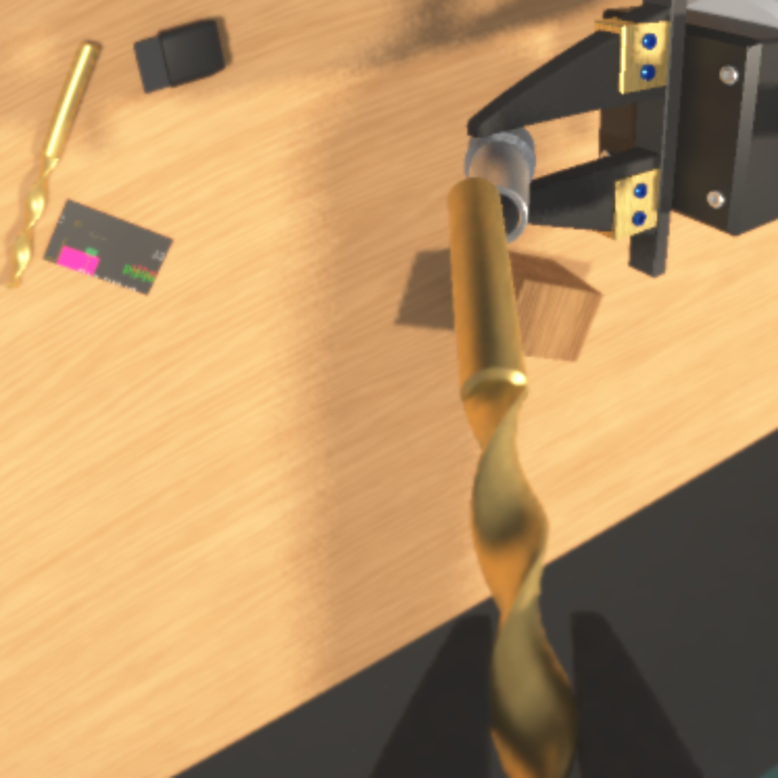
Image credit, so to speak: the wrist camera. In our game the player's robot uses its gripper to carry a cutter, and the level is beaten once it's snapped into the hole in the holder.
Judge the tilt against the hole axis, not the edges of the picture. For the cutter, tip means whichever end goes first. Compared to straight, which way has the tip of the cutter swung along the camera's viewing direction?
Toward the camera
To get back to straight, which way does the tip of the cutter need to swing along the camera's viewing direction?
Away from the camera
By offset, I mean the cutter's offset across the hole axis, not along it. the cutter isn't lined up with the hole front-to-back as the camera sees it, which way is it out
forward, toward the camera
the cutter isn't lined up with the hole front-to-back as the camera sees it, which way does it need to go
back, away from the camera
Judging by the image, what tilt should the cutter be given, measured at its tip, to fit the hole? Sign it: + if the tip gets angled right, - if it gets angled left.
8°
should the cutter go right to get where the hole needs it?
yes
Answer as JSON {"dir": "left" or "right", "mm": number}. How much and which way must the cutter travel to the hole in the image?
{"dir": "right", "mm": 4.2}
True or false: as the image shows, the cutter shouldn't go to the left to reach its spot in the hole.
True
